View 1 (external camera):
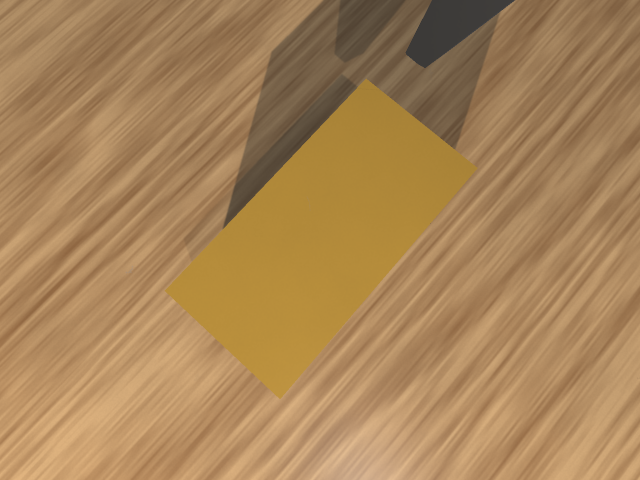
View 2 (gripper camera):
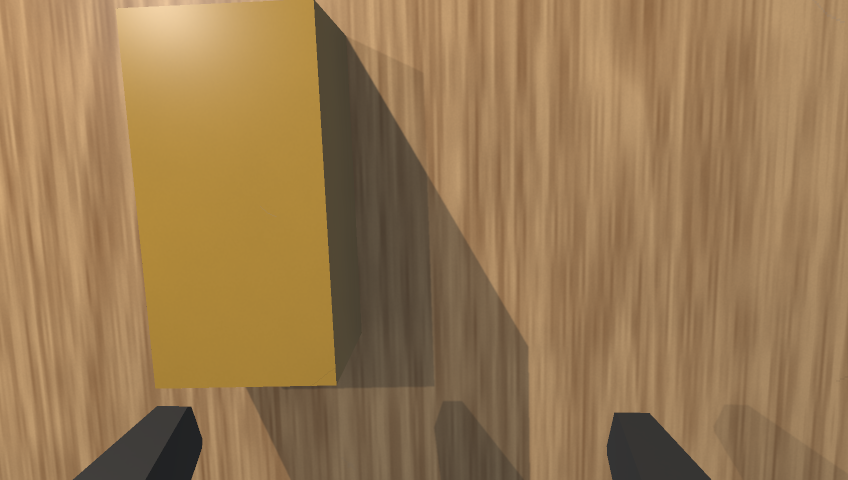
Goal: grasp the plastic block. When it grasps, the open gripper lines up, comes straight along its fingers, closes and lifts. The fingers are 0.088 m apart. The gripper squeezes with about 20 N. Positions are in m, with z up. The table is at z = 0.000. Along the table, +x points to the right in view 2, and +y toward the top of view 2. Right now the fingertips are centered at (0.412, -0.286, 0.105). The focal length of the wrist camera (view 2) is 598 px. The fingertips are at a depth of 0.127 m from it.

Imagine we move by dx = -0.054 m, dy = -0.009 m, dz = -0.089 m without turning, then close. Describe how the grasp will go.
It's held firmly, and lifts cleanly.

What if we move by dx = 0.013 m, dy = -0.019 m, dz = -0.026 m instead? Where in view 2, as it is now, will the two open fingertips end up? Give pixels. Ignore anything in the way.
(289, 446) and (629, 452)

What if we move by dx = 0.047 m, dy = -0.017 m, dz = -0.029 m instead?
(421, 438) and (762, 443)
